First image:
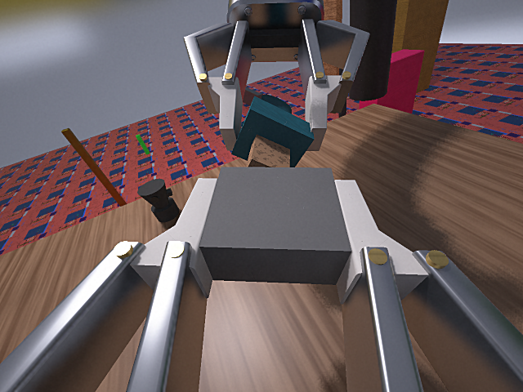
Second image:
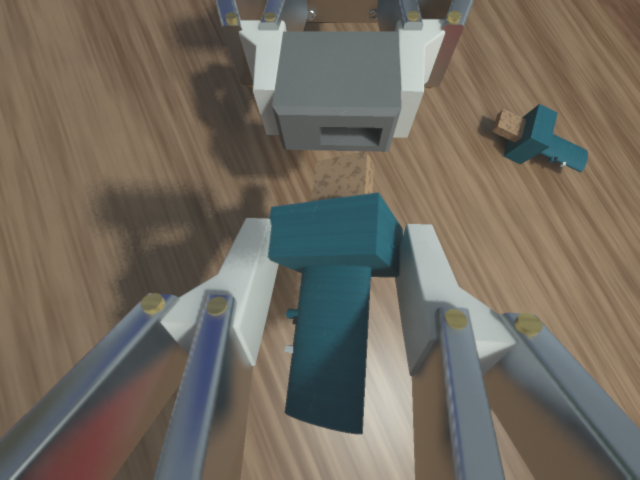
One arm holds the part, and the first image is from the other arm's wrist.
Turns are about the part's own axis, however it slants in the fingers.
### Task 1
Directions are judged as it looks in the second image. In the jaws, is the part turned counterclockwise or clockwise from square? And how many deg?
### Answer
26 deg counterclockwise
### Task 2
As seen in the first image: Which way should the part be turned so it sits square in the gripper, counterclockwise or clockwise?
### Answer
counterclockwise
